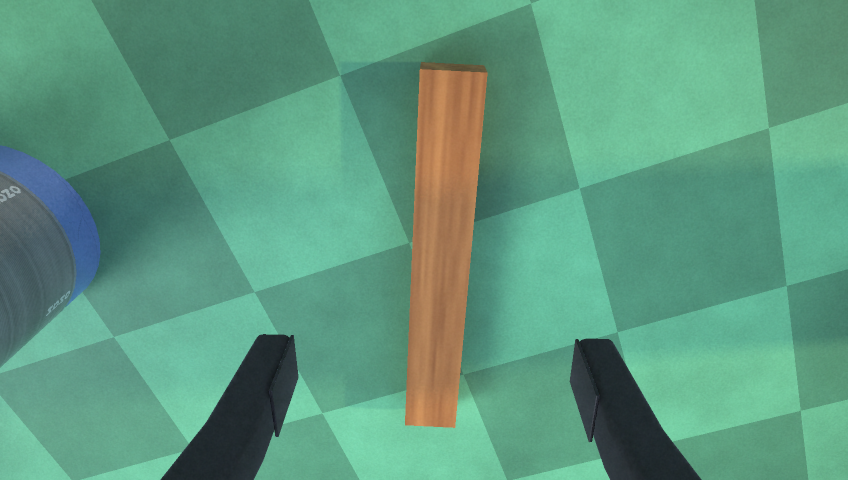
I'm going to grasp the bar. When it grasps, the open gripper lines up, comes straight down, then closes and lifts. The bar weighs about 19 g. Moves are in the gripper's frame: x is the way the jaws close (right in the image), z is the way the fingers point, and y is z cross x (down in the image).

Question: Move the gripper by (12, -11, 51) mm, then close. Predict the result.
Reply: The fingers miss it, and close on air.

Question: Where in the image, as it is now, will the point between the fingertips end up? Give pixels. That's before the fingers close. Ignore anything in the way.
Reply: (473, 226)

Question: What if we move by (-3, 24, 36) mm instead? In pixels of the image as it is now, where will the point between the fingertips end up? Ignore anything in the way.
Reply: (424, 349)

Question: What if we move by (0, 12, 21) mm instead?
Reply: (433, 347)
